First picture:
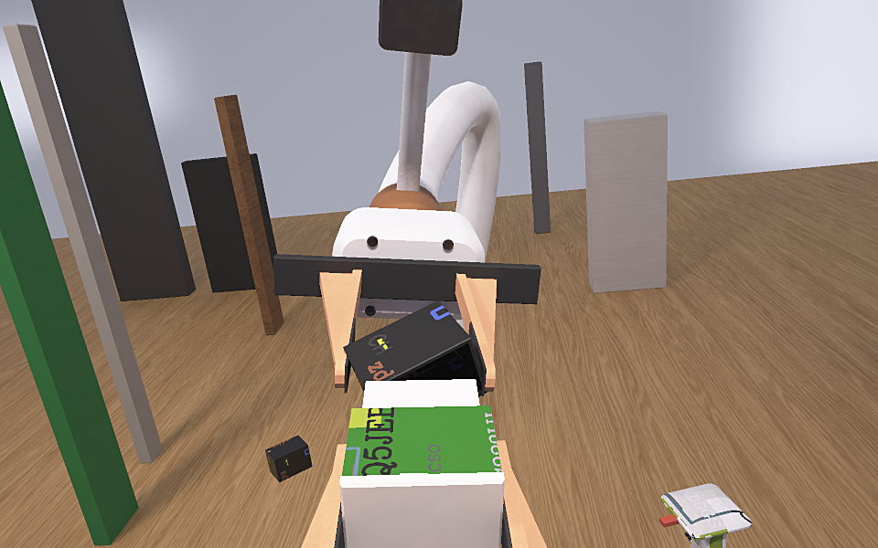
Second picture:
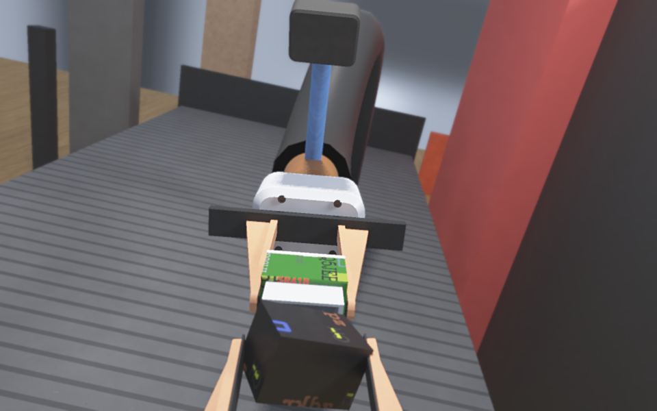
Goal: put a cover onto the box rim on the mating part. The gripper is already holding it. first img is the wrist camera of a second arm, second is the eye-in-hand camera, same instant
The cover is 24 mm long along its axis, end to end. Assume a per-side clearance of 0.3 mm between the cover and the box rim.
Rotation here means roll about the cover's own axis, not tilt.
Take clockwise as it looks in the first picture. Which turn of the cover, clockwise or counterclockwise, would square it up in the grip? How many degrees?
21.1° clockwise
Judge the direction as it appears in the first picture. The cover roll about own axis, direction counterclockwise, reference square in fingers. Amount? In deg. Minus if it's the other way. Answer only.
21.1
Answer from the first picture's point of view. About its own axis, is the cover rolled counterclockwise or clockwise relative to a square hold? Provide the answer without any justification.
counterclockwise
